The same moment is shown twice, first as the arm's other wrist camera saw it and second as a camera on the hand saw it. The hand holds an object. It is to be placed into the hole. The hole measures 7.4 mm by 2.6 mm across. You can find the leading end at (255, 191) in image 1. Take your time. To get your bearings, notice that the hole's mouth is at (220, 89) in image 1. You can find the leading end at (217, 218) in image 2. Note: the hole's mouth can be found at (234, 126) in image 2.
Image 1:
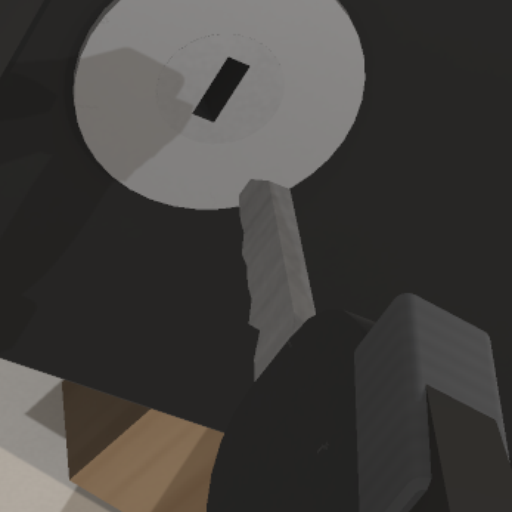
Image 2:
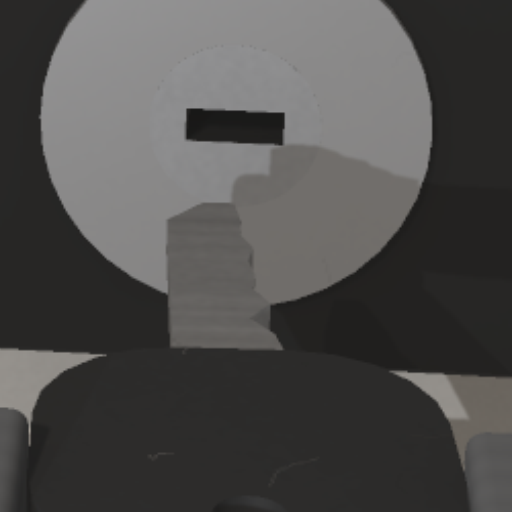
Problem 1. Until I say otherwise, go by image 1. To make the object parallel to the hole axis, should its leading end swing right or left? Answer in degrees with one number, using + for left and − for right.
3
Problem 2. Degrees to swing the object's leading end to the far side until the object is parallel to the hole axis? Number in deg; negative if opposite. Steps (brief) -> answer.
Leading end at (255, 191)
30 mm back along its center line: (300, 443)
If it were straight, that would be at (317, 424)
The difference has a component of 14.5 px to the far side
At about 9.63 px/mm, that's 14.5 / 9.63 = 1.5 mm
Its tail end leans asin(1.5 / 30) = 3° that way, so its leading end points to the near side
Answer: 3
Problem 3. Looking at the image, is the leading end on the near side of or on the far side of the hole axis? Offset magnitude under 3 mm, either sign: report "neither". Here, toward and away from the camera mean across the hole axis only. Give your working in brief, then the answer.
Image 1: leading end at (255, 191), hole at (220, 89)
Image 2: leading end at (217, 218), hole at (234, 126)
Let g be the gap along the axis, d the offset away from image 1's camera, and s the offset to the right in image 1
s ≈ 0.7 mm
In image 1 it looks 9.7 mm out along the axis: 0.55 g + 0.84 d = 9.7
In image 2 it looks 6.3 mm out along the axis: 0.36 g - 0.65 d - 0.67 s = 6.3
Solving: g = 18.2 mm, d = -0.3 mm
Answer: neither
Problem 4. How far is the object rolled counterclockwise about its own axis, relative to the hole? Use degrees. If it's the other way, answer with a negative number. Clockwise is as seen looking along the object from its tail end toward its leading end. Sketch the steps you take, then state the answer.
Across its leading end, its midline runs from (244, 187) to (265, 195)
Matched to the hole, that would run from (244, 187) to (265, 195)
So it's rolled about 0°
Answer: 0
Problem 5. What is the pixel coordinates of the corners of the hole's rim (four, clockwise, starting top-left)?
(228, 56), (250, 65), (213, 122), (191, 113)
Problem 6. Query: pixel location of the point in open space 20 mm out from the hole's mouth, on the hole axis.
(251, 207)
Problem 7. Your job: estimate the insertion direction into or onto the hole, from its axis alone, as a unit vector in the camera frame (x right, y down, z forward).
[-0.12, -0.50, 0.86]
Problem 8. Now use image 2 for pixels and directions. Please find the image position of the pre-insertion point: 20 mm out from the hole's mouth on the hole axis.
(226, 233)
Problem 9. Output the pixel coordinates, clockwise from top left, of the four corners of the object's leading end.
(202, 202), (234, 203), (232, 233), (201, 232)
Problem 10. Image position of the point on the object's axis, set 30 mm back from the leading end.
(239, 440)
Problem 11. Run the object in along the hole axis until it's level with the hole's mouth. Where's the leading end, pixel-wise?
(226, 122)
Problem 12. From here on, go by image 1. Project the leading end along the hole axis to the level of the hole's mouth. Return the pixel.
(226, 85)
